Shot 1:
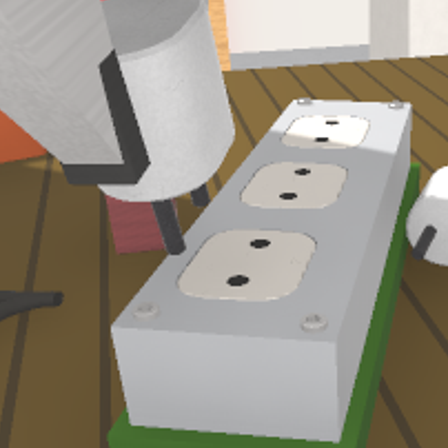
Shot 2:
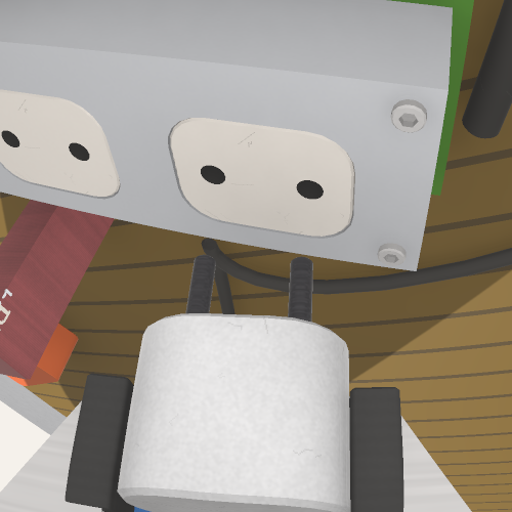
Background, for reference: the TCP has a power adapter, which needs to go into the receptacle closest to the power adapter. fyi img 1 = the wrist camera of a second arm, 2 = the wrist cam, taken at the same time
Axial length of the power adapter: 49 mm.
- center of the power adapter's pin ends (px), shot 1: [189, 226]
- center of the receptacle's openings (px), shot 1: [249, 261]
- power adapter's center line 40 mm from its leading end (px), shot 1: [142, 64]
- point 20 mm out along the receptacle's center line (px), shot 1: [242, 182]
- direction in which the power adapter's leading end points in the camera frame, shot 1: [0.07, 0.77, 0.64]
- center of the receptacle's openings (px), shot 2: [260, 182]
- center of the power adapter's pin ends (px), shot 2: [253, 260]
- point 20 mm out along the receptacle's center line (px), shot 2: [228, 267]
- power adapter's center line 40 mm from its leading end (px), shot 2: [236, 461]
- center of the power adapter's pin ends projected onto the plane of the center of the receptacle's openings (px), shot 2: [264, 228]
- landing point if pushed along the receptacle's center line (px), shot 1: [194, 257]
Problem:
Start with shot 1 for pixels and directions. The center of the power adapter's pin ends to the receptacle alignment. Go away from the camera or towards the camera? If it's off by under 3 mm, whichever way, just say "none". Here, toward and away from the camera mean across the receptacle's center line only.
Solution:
towards
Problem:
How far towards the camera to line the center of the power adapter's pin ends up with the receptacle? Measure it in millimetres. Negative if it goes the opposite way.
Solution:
5.1
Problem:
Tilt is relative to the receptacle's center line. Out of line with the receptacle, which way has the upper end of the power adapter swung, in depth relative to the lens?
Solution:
Toward the lens
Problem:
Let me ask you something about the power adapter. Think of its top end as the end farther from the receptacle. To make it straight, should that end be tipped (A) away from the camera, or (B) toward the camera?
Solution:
A
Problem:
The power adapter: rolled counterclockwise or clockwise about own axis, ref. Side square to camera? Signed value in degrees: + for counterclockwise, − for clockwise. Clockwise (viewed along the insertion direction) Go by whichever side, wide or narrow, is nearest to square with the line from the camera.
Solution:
-27
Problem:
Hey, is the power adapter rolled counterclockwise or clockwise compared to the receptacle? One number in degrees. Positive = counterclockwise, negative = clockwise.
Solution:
0
